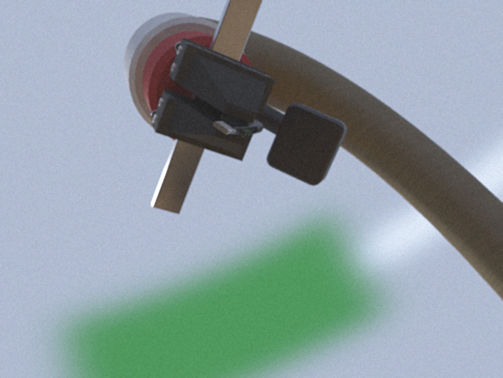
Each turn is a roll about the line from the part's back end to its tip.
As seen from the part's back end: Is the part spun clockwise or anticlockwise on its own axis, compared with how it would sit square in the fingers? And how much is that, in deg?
10 degrees anticlockwise
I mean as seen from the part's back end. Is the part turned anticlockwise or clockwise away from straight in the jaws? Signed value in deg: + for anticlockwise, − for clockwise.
10
